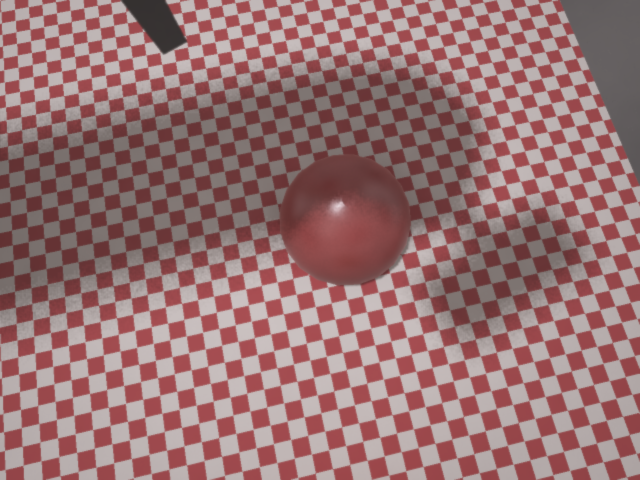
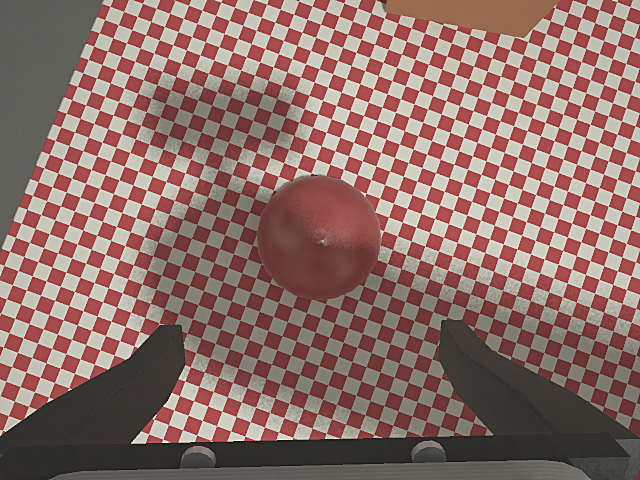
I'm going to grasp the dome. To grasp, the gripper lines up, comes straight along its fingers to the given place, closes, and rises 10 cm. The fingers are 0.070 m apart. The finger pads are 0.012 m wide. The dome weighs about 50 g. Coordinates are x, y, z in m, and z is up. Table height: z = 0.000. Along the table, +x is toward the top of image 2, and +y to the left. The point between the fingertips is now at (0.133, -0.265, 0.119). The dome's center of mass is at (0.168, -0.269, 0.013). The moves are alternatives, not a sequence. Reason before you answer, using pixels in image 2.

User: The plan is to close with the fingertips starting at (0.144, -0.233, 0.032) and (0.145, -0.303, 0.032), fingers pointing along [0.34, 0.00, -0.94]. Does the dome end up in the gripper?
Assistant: Open fingertips: (244, 284) and (390, 282)
Their height above the table: 0.032 m
Way in: clear.
Between the pads: nothing. They close 0.004 m short of it.
Answer: No.

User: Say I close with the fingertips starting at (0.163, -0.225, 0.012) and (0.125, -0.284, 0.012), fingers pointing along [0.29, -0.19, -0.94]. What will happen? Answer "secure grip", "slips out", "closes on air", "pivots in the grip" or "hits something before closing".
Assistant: Open fingertips: (235, 245) and (347, 318)
Their height above the table: 0.012 m
Way in: clear.
The fingers overlap it by 0.009 m from their tips.
They meet a corner or a slope.
That's too steep for friction to hold.
Answer: slips out

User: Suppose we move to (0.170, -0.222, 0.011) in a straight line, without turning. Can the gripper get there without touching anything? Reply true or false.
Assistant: Path of the gripper's tip: (312, 342) to (229, 232)
Height above the table: 0.119 m to 0.011 m
After 0.097 m, a finger hits the dome at (318, 257).
Answer: false
